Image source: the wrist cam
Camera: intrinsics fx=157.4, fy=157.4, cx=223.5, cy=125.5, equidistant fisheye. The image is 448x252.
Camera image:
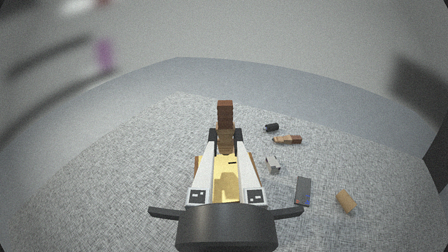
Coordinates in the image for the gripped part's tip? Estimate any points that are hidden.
(225, 155)
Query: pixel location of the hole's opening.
(232, 162)
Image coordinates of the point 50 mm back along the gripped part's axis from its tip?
(225, 125)
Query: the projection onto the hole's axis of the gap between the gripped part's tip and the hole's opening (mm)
26.4 mm
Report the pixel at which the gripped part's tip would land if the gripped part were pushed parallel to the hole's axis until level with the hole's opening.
(225, 167)
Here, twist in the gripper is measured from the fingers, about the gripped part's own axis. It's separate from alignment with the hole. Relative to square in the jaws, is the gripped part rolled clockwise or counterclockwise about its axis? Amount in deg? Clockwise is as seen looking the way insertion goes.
Can't tell exactly from this view: probably between 7 degrees clockwise and 36 degrees counterclockwise. I'd look again from closer, or from another side.
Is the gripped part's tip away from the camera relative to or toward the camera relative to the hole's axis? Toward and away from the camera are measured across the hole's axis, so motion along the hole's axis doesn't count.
Toward
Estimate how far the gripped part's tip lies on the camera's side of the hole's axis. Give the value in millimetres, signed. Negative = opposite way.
9.9
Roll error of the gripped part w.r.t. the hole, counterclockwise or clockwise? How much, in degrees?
Hard to tell from this view: somewhere between 38 degrees clockwise and 5 degrees counterclockwise. A closer look or another angle would help.
